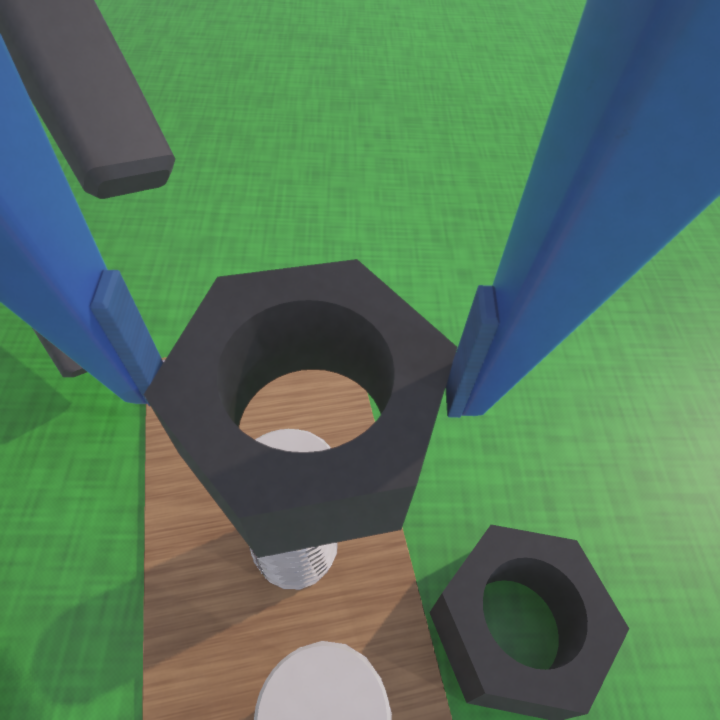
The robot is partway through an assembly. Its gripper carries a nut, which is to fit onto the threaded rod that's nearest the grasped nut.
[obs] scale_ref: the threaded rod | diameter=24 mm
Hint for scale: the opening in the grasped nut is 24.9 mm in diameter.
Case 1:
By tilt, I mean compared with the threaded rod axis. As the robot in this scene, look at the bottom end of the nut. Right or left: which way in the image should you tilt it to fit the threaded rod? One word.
left
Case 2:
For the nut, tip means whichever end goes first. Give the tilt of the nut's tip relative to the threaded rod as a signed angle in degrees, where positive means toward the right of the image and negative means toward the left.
+2°
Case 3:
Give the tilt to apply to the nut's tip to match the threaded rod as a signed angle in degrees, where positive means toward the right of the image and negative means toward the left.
-2°
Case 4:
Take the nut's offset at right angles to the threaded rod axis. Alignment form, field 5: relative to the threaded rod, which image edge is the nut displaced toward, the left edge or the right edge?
Right edge
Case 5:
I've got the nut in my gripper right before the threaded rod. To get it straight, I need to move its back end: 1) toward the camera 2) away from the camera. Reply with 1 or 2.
2
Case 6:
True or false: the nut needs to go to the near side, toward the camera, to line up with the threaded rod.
False
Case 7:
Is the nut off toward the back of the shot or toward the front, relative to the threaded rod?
Toward the front
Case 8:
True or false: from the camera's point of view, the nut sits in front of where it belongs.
True
